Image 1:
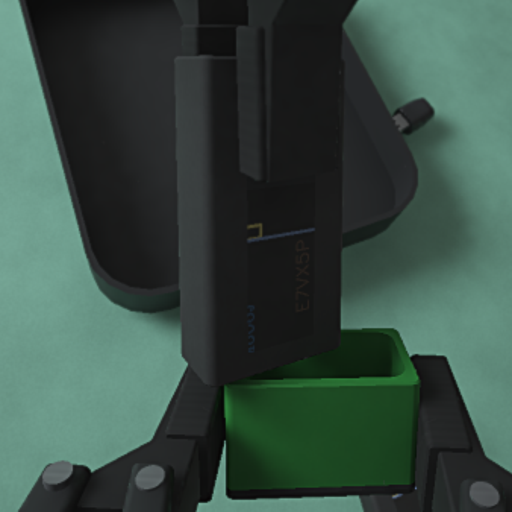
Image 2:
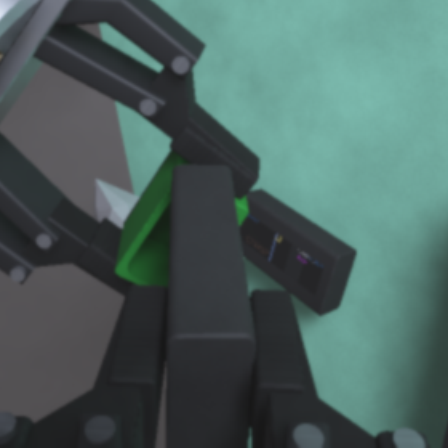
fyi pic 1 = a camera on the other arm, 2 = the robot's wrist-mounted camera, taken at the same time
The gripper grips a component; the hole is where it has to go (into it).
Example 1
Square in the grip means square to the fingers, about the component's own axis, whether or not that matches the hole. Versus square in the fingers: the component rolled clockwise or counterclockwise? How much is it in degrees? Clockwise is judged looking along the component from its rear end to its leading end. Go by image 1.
clockwise, 0.1°
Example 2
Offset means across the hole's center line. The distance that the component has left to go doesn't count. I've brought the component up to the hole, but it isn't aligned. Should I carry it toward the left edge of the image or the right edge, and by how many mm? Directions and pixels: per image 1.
The right edge, 11.9 mm
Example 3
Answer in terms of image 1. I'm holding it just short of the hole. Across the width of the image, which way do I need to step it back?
To the right.
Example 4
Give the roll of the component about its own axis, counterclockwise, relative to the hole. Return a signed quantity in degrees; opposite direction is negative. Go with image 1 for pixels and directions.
29.6
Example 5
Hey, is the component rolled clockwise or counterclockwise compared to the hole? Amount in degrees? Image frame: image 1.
counterclockwise, 29.6°
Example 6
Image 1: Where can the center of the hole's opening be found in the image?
x=319, y=353
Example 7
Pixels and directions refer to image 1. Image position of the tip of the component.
x=262, y=351
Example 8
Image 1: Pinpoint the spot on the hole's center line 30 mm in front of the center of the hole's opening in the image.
x=322, y=214
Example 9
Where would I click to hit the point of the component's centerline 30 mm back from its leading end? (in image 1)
x=262, y=209
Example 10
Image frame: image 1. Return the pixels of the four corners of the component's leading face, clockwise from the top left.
x=181, y=354, x=303, y=321, x=341, y=347, x=210, y=388
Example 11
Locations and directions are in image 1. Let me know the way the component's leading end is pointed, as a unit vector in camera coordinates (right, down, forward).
[-0.01, 0.99, 0.14]
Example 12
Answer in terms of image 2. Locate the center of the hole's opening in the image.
x=180, y=243
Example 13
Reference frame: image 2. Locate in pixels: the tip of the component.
x=200, y=213
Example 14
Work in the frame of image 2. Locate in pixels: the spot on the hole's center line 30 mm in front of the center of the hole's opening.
x=178, y=321
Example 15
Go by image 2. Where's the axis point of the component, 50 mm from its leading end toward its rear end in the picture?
x=207, y=358
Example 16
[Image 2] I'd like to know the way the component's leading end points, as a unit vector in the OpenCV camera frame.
[-0.05, -0.34, 0.94]
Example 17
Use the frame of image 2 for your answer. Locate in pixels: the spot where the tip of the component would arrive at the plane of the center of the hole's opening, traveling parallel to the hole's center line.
x=200, y=210
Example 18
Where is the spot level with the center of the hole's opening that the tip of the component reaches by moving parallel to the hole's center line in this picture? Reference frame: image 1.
x=262, y=356
